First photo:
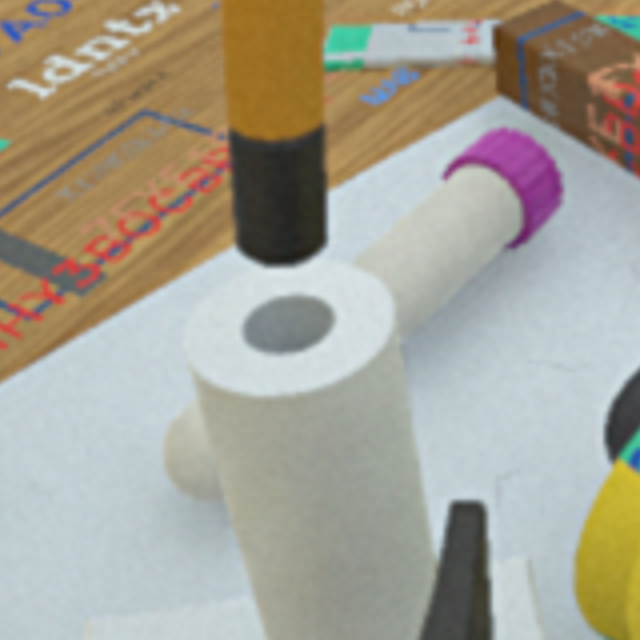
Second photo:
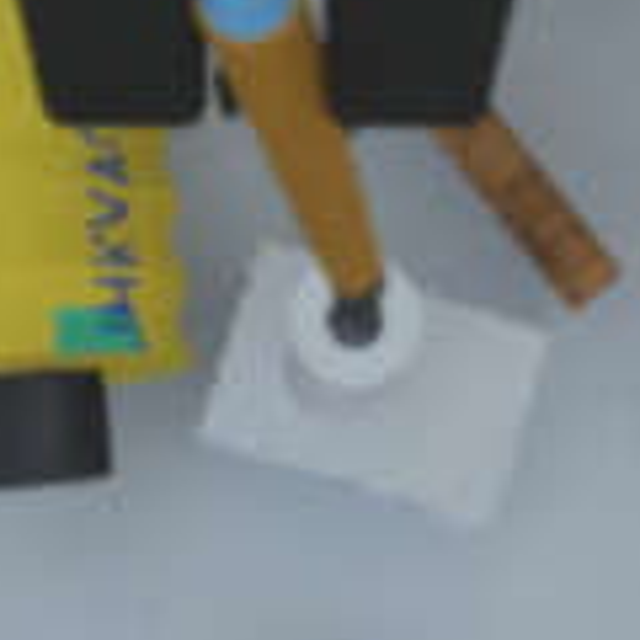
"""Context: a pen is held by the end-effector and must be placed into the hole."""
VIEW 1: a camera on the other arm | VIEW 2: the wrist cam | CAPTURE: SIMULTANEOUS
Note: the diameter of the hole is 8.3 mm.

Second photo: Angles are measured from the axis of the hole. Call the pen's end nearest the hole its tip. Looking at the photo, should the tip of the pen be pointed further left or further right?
It should be pointed further left.
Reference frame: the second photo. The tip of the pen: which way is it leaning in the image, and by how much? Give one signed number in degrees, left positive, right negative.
-7.1°
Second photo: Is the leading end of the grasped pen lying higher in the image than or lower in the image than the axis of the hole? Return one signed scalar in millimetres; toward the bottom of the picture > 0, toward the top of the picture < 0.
-3.4
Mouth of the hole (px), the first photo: [288, 324]
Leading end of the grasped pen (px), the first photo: [282, 249]
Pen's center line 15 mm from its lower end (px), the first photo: [274, 83]
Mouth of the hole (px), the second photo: [355, 320]
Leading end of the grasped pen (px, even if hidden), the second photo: [359, 283]
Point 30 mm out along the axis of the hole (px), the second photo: [368, 281]
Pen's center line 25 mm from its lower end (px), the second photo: [345, 246]
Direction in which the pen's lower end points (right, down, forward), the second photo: [0.12, -0.03, 0.99]
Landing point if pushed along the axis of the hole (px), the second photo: [355, 295]
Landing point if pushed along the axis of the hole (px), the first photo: [301, 345]
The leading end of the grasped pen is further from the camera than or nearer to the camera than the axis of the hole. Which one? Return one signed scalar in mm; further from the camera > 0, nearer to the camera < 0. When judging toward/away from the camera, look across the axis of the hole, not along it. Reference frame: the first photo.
-3.3
